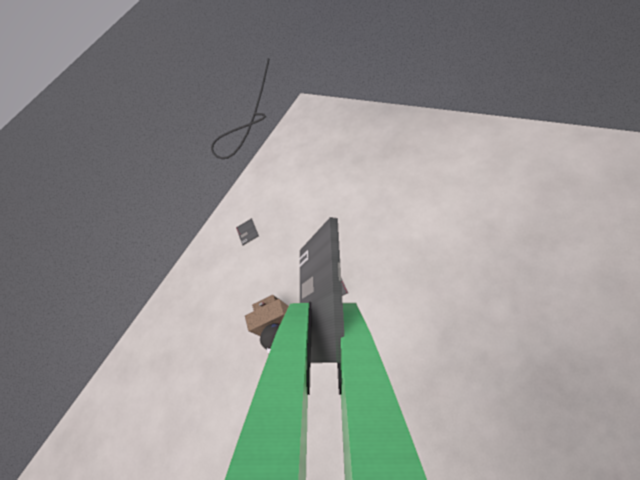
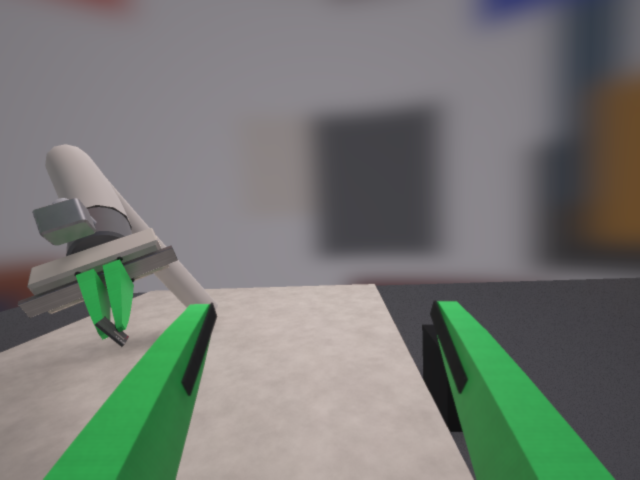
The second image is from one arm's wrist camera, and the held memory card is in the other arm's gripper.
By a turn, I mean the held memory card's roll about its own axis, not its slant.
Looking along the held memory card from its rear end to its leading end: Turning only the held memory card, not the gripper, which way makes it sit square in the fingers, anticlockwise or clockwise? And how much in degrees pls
21.5 degrees anticlockwise
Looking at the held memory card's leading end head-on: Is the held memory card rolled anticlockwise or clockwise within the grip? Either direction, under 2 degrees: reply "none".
anticlockwise
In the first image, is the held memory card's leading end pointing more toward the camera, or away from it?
away
